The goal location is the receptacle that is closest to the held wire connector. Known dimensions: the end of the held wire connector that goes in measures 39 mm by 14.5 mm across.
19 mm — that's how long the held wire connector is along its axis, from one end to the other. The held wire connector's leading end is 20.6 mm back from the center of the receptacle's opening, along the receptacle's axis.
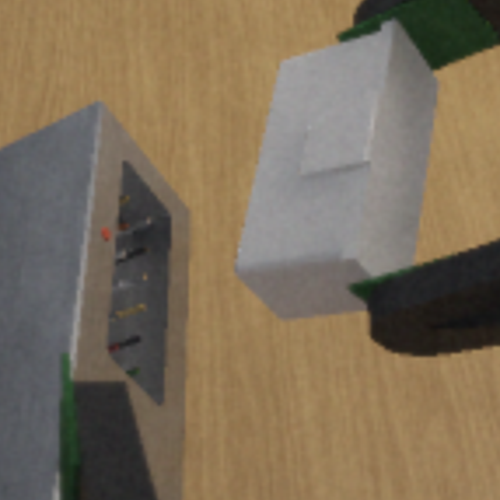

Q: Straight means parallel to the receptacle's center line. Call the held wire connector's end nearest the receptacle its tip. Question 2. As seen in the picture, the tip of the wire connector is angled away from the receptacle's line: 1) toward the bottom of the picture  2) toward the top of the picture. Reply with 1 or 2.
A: 2
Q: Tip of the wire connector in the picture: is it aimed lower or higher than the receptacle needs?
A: higher
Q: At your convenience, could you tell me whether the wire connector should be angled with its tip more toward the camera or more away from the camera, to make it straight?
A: Toward
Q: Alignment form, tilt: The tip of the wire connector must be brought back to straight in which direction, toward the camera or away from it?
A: The tip must be brought back 13° toward the camera.
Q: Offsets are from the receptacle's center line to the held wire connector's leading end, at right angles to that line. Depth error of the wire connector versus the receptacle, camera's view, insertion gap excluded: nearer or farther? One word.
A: farther
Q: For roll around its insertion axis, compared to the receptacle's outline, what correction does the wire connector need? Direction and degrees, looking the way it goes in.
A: Clockwise 5°
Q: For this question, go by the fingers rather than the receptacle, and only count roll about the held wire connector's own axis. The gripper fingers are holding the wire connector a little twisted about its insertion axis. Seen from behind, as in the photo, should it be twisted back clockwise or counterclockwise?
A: Counterclockwise
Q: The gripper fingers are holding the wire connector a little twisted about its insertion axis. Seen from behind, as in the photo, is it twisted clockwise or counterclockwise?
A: Clockwise
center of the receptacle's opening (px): (142,276)
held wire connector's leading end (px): (282,187)
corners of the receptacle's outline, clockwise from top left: (123,155), (172,215), (163,410), (105,352)
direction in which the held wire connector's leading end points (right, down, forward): [-0.73, 0.11, 0.68]
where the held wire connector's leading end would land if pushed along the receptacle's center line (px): (162,235)
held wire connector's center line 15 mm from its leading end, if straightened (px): (378,149)
